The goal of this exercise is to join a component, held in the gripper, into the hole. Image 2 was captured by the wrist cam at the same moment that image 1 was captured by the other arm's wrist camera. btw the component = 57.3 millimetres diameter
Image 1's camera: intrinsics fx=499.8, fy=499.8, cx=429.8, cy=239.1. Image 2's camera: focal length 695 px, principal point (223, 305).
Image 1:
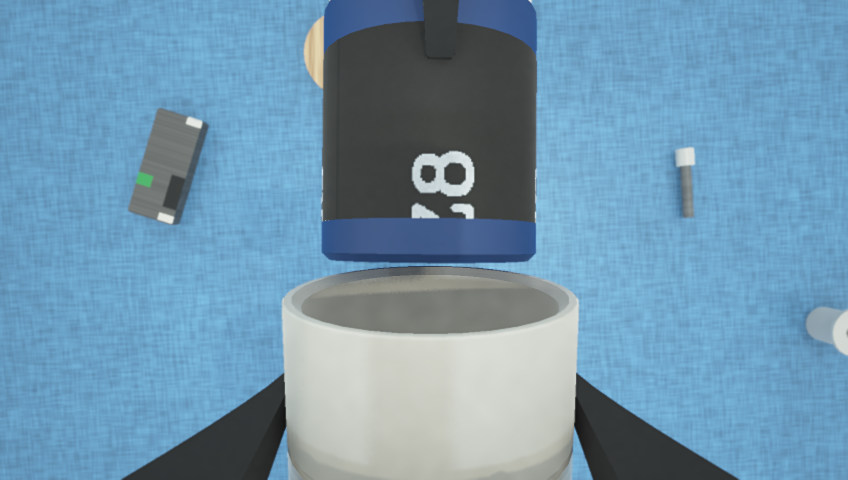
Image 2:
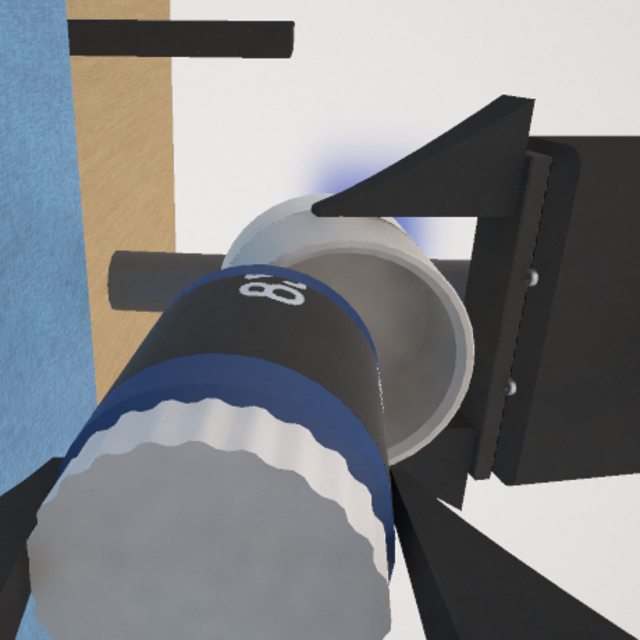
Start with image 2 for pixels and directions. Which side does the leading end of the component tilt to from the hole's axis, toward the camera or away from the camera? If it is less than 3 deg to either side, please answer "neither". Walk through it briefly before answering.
Leading end at (261, 371)
50 mm back along its center line: (230, 490)
If it were straight, that would be at (269, 495)
The difference has a component of 9.1 px toward the camera
At about 4.61 px/mm, that's 9.1 / 4.61 = 2.0 mm
Its rear end leans asin(2.0 / 50) = 2° that way, so its leading end points away from the camera
=> neither

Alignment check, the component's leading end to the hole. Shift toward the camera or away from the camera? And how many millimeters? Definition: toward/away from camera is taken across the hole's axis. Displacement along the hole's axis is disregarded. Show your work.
Image 2: leading end at (261, 371), hole at (341, 365)
Image 1: leading end at (428, 259), hole at (430, 291)
Let g be the gap along the axis, d the offset away from image 2's camera, and s the offset to the right in image 2
s ≈ -20.0 mm
In image 2 it looks -4.0 mm out along the axis: 0.46 g + 0.88 d + 0.11 s = -4.0
In image 1 it looks 8.6 mm out along the axis: 0.97 g - 0.05 d - 0.23 s = 8.6
Solving: g = 3.9 mm, d = -4.1 mm
=> 4.1 mm away

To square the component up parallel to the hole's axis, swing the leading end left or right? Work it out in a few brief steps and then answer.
Leading end at (261, 371)
50 mm back along its center line: (230, 490)
If it were straight, that would be at (269, 495)
The difference has a component of 37.4 px left
At about 5.45 px/mm, that's 37.4 / 5.45 = 6.9 mm
Its rear end leans asin(6.9 / 50) = 8° that way, so its leading end points right
=> left

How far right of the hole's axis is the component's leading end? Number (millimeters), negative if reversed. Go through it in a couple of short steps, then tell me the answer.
Leading end at (261, 371), hole at (341, 365)
Gap along the axis ≈ 4.0 mm
Pushed straight in, it lands at (261, 364)
Its miss has a component of 79.0 px left
Scale that way ≈ 3.95 px/mm
Offset = 79.0 / 3.95 = 20.0 mm
=> -20.0

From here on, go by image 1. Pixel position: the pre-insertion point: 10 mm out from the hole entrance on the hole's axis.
(430, 249)

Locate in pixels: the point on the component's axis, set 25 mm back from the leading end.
(429, 168)

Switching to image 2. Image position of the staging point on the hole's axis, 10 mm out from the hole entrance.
(347, 384)

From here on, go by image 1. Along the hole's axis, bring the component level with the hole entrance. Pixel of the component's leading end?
(428, 274)
